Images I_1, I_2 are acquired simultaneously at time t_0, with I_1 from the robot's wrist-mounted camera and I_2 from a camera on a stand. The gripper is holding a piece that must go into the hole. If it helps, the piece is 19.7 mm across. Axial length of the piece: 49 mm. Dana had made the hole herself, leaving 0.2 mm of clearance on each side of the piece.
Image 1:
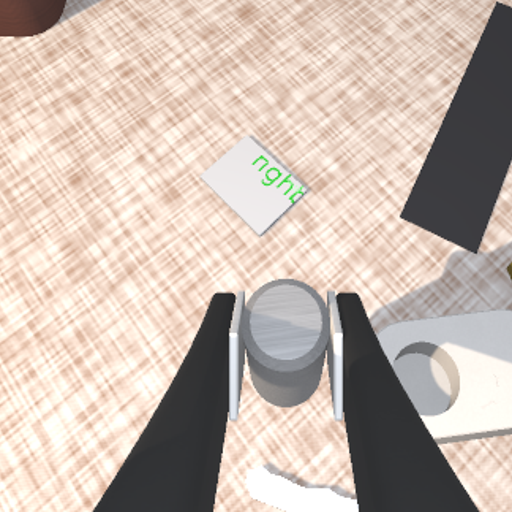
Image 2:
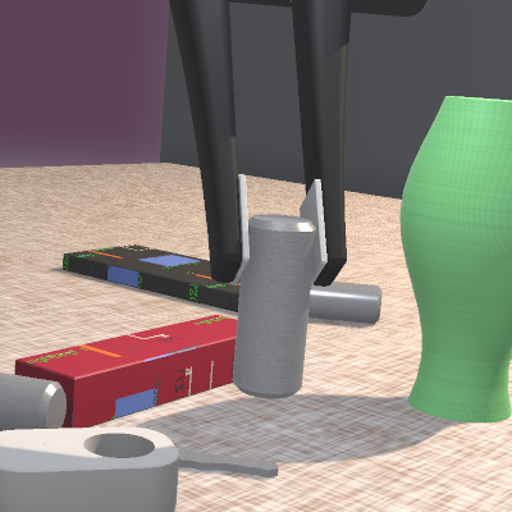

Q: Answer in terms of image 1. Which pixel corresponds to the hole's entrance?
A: (425, 378)
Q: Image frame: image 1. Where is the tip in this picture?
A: (286, 368)
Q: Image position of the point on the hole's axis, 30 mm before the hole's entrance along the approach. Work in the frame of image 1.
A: (443, 354)
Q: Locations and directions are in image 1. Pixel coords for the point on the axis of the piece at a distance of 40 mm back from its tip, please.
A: (286, 331)
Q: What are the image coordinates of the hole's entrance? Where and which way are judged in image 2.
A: (119, 445)
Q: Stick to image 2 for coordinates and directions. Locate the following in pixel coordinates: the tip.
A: (266, 390)
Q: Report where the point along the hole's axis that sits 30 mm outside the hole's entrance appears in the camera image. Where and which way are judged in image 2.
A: (125, 341)
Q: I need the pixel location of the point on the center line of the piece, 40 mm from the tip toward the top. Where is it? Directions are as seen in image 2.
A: (278, 251)
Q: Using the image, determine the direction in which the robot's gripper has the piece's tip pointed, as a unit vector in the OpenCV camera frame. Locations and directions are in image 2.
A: [-0.07, 0.97, 0.22]
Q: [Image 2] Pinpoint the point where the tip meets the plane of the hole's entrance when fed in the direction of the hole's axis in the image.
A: (261, 445)
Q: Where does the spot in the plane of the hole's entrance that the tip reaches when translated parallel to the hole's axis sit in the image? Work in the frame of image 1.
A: (286, 380)
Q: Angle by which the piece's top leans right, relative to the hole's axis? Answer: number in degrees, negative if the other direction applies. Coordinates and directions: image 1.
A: 0
